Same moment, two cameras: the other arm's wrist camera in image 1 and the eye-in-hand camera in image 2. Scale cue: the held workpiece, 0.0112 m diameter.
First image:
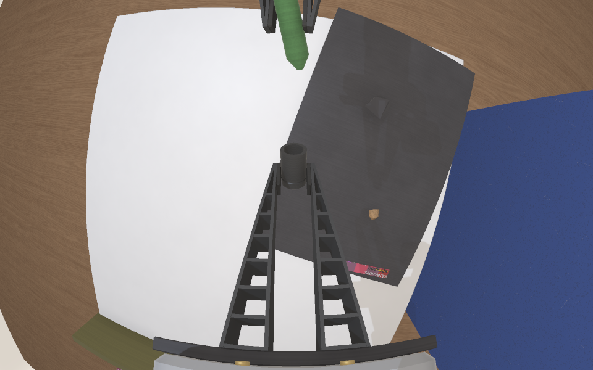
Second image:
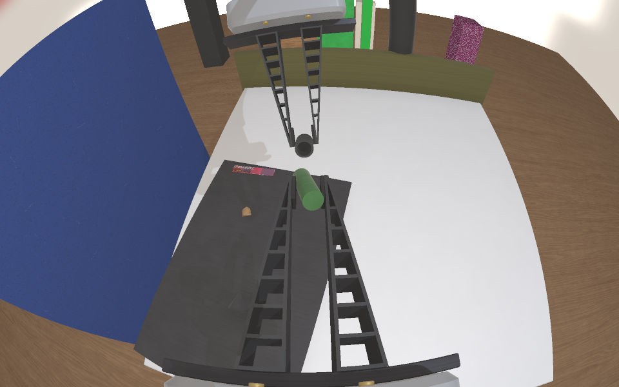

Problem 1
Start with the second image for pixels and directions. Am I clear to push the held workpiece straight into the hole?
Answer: Not yet. Swing the held workpiece's tail end 11.1 deg left, pivoting on its tip. Shift the held workpiece 3 mm right and 4 mm towards the camera. Then guide it straight in.
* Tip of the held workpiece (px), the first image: [300, 69]
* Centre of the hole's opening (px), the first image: [293, 149]
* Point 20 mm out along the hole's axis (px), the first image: [293, 116]
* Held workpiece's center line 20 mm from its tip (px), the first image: [292, 31]
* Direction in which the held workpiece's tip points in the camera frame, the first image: [0.19, 0.79, 0.59]
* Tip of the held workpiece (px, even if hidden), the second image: [299, 173]
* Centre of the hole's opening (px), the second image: [304, 148]
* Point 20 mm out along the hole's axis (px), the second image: [304, 156]
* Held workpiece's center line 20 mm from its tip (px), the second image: [305, 184]
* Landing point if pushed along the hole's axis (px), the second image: [300, 153]
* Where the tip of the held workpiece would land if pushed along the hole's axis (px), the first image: [299, 146]
